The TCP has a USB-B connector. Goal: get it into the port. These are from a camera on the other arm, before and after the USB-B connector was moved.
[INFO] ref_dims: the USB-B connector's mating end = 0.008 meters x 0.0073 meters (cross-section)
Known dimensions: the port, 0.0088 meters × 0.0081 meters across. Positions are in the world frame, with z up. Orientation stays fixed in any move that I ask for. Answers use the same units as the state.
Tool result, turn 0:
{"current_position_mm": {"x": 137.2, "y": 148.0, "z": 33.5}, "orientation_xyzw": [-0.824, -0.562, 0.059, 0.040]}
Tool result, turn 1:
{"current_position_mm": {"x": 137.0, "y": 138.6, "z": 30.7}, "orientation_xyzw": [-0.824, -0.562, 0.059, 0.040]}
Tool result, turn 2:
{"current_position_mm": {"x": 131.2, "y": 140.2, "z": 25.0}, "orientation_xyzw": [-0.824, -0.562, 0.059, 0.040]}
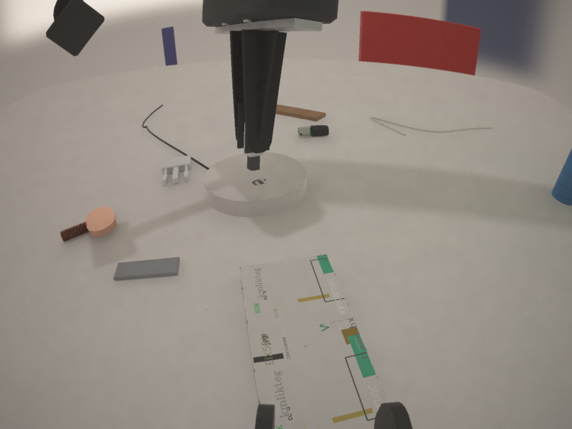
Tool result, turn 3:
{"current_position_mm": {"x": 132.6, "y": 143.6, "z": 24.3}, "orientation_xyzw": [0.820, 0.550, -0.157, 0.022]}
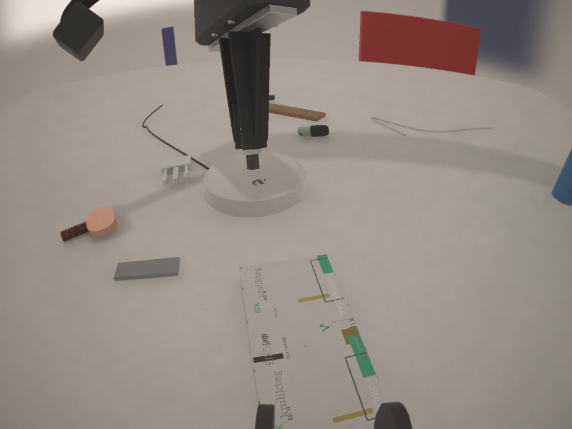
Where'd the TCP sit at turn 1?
{"x": 137.0, "y": 138.6, "z": 30.7}
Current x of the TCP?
132.6 mm
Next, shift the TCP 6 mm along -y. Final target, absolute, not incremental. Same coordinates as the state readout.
{"x": 132.6, "y": 137.6, "z": 24.3}
